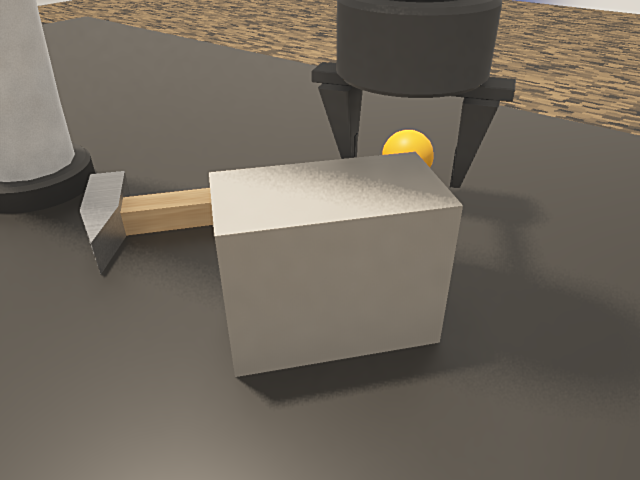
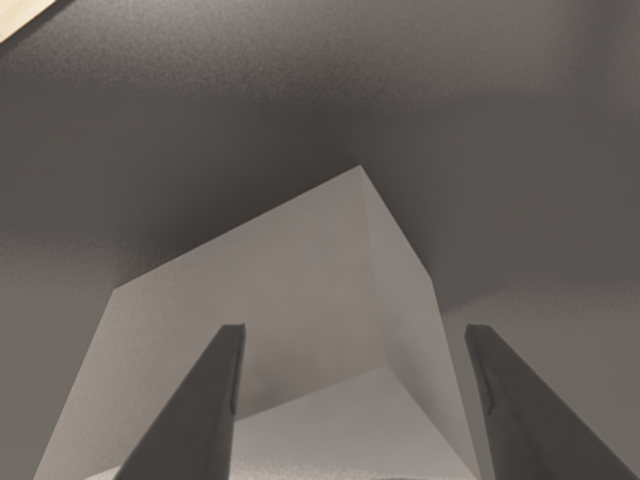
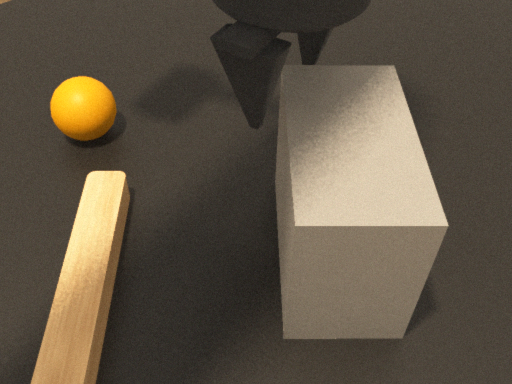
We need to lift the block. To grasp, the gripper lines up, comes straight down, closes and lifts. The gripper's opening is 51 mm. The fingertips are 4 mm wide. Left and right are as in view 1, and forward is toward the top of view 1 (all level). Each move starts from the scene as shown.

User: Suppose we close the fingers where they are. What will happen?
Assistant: It slips out as the fingers close.

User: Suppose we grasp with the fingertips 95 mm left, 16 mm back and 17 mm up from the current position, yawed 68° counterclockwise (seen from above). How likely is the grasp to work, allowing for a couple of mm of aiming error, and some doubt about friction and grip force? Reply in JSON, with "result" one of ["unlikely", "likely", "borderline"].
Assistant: {"result": "unlikely"}
